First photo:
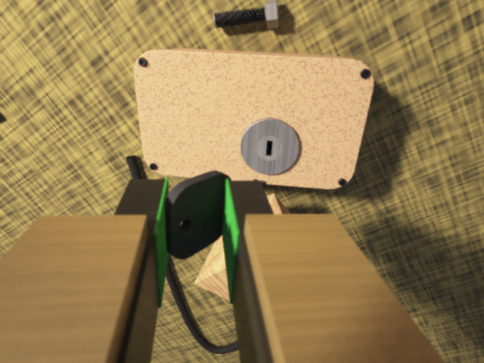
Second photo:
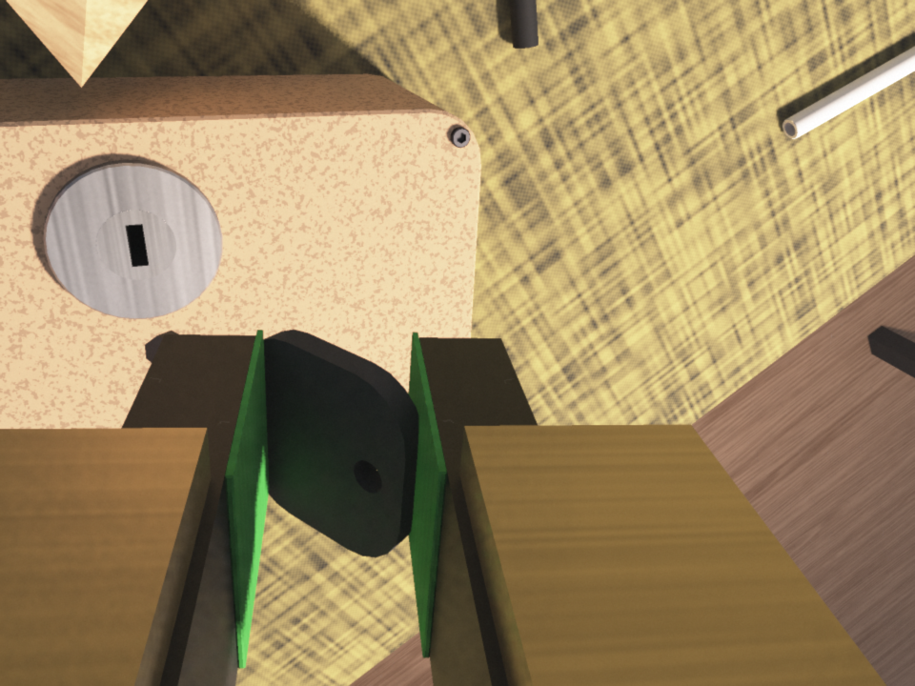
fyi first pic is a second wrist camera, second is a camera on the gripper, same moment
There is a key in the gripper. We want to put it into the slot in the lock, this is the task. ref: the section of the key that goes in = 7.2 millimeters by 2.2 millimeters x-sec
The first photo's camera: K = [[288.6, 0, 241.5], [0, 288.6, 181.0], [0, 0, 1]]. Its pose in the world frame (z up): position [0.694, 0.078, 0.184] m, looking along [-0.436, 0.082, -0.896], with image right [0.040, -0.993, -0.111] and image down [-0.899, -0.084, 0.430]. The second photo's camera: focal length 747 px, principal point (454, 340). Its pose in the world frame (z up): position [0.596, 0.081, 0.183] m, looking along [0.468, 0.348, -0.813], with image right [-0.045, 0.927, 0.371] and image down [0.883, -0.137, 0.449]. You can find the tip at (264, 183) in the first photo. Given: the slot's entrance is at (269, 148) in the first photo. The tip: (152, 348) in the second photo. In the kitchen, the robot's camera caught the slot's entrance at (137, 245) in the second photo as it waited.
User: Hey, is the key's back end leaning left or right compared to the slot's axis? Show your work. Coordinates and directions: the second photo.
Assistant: Tip at (152, 348)
30 mm back along its center line: (315, 436)
If it were straight, that would be at (164, 483)
The difference has a component of 157.5 px right
At about 9.5 px/mm, that's 157.5 / 9.5 = 16.6 mm
Its back end leans asin(16.6 / 30) = 34° that way, so its tip points left
So: right
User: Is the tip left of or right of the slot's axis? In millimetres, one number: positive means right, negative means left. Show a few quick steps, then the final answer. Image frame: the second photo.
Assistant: Tip at (152, 348), slot at (137, 245)
Gap along the axis ≈ 40.6 mm
Pushed straight in, it lands at (142, 245)
Its miss has a component of 5.3 px right
Scale that way ≈ 6.05 px/mm
Offset = 5.3 / 6.05 = 0.9 mm
So: 0.9
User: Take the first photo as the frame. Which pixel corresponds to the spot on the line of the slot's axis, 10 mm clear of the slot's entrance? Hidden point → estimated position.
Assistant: (268, 155)
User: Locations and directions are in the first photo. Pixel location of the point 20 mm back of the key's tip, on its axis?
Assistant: (228, 200)
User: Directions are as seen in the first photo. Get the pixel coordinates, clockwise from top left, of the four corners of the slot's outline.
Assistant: (267, 140), (272, 140), (271, 155), (265, 155)
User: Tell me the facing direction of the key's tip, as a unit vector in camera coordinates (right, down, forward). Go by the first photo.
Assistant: [0.64, -0.28, 0.72]
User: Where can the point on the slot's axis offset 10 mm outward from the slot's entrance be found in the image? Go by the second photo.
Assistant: (138, 266)
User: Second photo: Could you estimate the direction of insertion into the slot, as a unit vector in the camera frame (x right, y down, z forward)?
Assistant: [-0.37, -0.45, 0.81]
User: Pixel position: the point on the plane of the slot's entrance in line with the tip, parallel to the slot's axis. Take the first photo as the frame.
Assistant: (267, 148)
